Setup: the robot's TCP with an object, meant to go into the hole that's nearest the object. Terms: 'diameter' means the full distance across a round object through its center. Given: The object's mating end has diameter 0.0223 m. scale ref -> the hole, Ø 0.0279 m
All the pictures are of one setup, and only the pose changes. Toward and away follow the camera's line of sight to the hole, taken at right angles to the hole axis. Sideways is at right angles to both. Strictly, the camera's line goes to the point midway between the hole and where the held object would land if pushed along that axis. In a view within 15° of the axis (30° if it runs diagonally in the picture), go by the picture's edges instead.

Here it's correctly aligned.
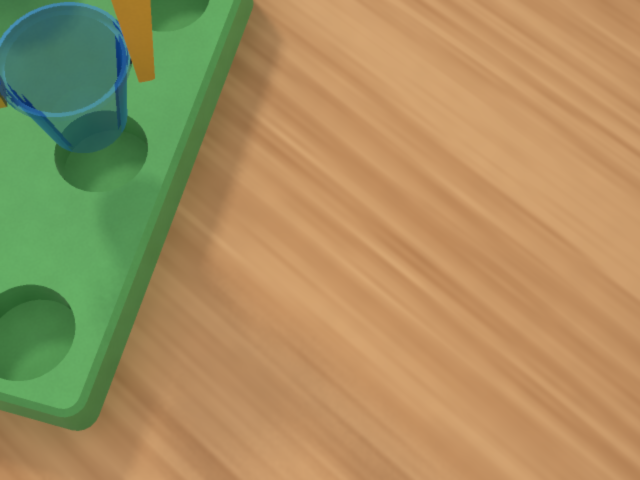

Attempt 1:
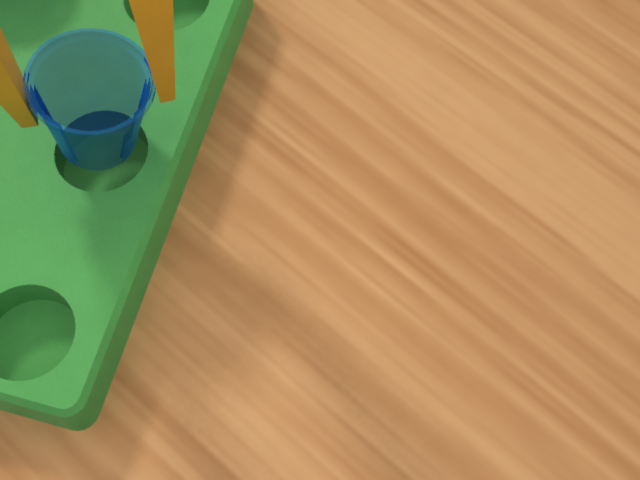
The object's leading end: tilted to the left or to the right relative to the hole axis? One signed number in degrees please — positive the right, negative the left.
-8
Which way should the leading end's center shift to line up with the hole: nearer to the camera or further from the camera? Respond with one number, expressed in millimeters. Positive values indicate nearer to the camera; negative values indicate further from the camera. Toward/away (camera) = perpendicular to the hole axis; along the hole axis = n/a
3
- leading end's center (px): (97, 138)
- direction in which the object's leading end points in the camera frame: [-0.13, 0.45, 0.88]

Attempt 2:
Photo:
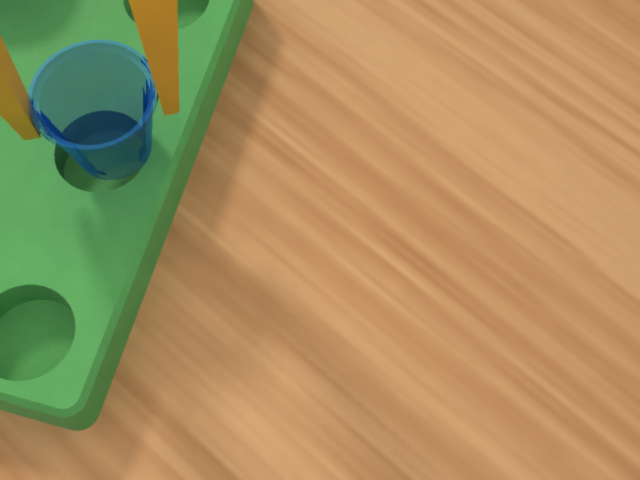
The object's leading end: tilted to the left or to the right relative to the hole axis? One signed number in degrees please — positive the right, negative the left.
0
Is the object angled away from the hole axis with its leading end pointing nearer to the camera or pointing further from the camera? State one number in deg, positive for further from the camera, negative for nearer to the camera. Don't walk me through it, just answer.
0
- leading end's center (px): (114, 147)
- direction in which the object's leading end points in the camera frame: [0.01, 0.42, 0.91]
